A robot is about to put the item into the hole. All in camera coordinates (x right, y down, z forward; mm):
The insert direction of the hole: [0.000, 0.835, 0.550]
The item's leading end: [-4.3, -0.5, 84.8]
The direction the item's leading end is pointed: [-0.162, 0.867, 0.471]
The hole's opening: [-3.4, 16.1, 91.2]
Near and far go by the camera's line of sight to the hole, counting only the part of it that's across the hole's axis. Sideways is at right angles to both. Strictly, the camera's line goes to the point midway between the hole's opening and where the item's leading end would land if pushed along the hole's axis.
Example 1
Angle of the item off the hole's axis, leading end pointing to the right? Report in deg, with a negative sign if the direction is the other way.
-10

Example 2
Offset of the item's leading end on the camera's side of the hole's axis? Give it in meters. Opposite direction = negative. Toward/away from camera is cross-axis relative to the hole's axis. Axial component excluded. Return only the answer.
-0.0038

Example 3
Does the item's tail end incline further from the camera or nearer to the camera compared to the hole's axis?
Further

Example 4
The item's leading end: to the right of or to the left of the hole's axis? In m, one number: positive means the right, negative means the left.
-0.0007
